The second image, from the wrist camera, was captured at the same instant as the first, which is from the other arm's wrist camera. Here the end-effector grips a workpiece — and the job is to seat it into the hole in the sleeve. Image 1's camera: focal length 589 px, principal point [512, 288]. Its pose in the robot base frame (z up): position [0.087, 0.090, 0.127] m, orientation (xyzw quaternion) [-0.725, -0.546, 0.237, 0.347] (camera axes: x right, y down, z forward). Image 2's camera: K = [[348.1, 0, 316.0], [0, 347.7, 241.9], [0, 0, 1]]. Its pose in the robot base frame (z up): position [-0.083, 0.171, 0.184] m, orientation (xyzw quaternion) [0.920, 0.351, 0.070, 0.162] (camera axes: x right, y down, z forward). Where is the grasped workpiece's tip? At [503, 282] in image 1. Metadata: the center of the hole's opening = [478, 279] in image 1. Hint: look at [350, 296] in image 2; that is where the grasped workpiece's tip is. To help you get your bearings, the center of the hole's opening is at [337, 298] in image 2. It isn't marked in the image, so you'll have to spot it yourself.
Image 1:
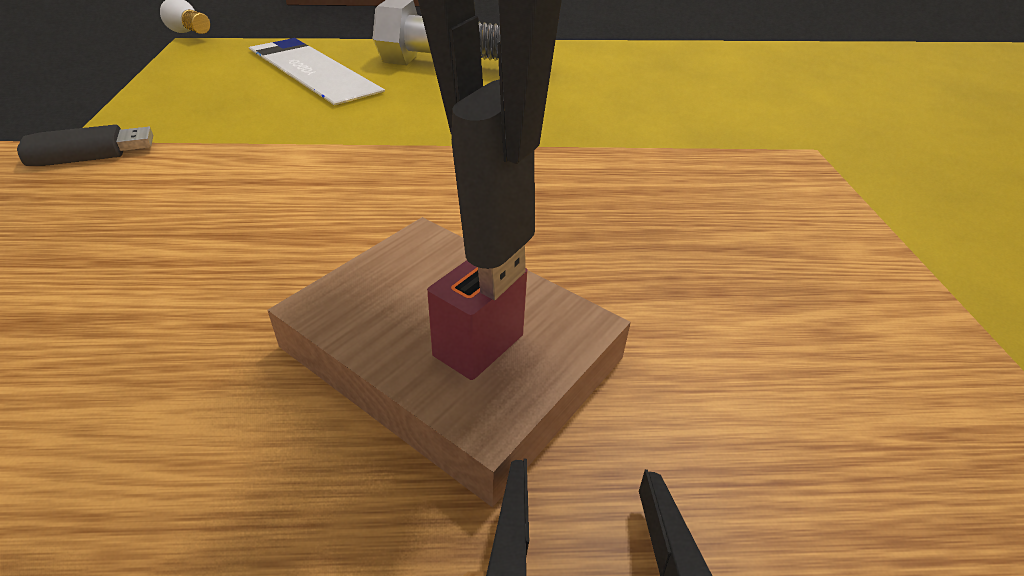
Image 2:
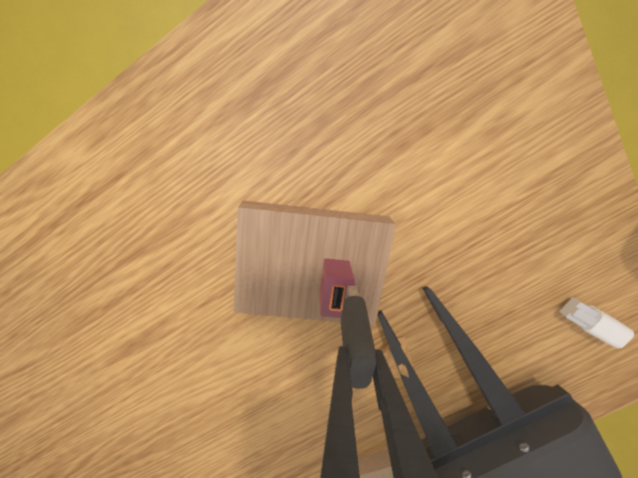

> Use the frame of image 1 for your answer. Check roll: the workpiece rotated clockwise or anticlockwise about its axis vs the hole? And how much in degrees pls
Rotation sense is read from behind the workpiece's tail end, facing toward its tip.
0.0°
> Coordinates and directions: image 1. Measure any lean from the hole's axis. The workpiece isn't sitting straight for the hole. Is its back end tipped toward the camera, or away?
Toward
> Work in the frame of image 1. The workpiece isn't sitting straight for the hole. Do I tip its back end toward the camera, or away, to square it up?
Away
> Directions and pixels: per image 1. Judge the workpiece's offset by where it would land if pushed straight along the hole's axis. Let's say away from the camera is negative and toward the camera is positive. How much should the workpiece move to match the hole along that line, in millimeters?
-2 mm
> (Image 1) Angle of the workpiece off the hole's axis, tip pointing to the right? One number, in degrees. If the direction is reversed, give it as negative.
4.1
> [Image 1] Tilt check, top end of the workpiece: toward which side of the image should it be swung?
Right
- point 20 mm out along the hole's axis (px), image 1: [478, 208]
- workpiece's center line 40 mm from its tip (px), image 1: [493, 131]
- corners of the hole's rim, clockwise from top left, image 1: [454, 287], [487, 263], [502, 271], [469, 296]
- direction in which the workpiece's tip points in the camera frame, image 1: [0.03, 0.70, 0.71]
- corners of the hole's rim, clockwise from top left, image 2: [334, 286], [344, 287], [340, 309], [330, 308]
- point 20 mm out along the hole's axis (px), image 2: [340, 321]
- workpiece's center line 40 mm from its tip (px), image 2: [359, 358]
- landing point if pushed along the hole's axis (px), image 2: [350, 295]
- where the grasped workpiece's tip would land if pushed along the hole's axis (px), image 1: [503, 284]
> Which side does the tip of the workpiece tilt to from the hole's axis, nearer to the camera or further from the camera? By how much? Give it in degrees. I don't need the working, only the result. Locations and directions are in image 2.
nearer, 6.1°
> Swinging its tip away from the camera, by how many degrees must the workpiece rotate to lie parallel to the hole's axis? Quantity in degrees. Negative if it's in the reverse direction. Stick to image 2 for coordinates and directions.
6.1
